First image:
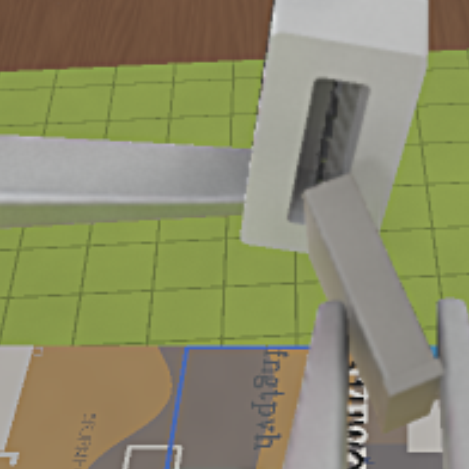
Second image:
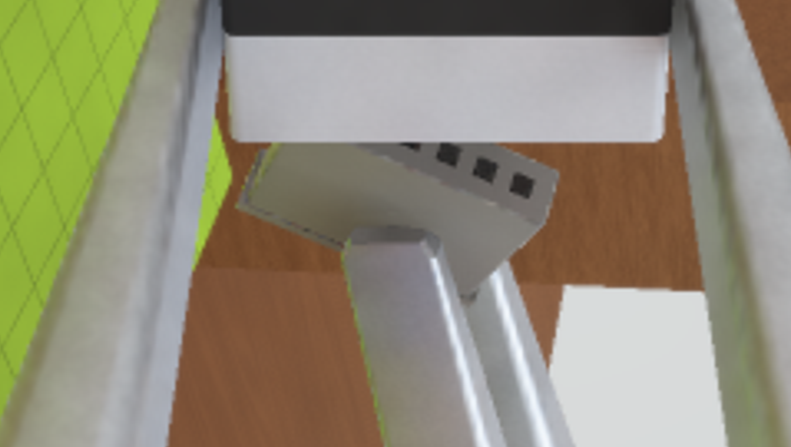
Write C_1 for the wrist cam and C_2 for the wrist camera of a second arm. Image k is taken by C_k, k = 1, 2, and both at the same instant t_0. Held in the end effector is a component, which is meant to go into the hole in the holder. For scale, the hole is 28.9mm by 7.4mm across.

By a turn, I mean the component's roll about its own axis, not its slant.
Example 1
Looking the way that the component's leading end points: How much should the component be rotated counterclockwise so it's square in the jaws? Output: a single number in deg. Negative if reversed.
3

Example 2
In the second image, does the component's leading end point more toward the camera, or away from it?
toward

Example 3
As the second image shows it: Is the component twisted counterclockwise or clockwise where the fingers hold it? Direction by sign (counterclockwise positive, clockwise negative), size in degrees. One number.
3

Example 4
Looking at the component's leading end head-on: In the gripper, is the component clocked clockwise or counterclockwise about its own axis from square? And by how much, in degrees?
counterclockwise, 3°

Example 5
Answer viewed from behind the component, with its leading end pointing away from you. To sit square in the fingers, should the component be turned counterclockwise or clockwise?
counterclockwise
